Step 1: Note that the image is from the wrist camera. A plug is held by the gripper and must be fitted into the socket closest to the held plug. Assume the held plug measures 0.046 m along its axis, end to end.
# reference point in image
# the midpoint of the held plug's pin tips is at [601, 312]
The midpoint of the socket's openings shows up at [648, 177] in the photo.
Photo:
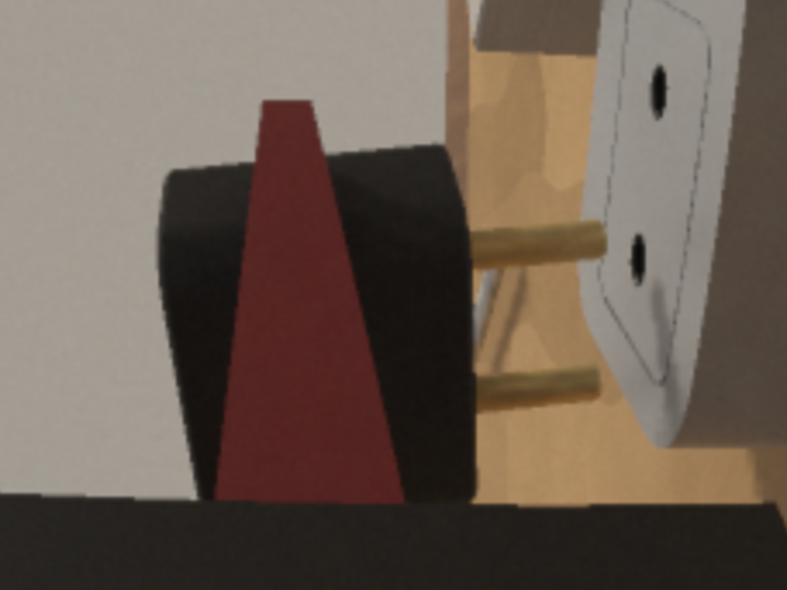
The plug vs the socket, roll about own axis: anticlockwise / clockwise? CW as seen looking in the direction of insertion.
Clockwise
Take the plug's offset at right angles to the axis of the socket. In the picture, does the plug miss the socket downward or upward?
It misses downward in the picture.
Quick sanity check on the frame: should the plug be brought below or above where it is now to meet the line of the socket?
Above
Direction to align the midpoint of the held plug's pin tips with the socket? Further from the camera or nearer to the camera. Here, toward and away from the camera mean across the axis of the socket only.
Nearer
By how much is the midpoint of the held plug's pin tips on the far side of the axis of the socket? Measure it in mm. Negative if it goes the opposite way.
+4.8
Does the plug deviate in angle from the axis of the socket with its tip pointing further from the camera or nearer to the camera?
Nearer
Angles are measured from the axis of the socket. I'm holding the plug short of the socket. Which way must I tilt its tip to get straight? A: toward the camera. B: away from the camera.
B
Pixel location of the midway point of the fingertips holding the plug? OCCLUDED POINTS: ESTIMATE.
[279, 314]
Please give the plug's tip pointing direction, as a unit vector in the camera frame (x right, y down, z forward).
[0.99, -0.10, -0.04]
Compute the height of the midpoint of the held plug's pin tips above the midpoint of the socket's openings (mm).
3.6 mm
